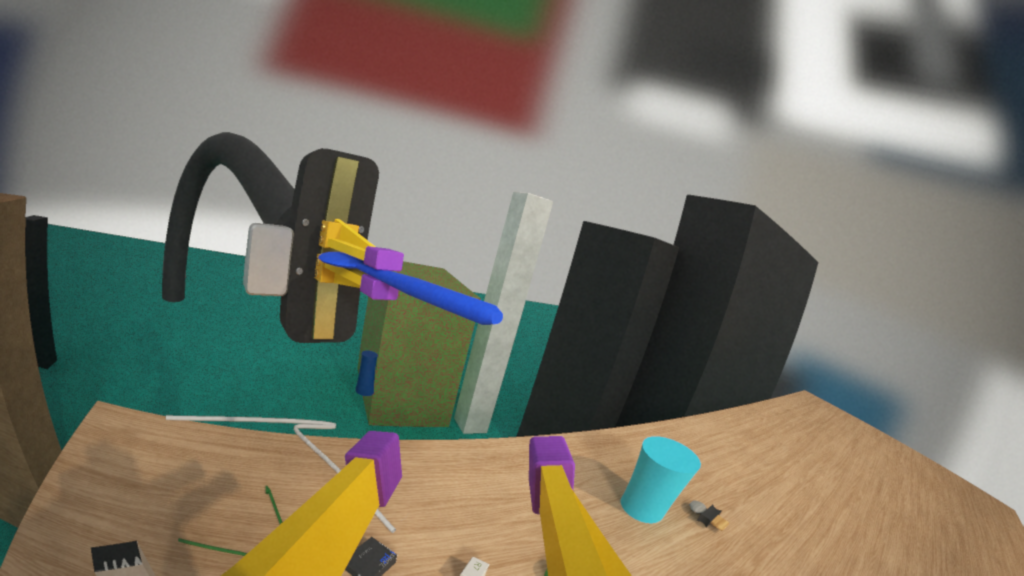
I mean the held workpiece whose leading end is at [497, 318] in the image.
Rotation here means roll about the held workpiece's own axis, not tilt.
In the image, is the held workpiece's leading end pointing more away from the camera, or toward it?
Toward
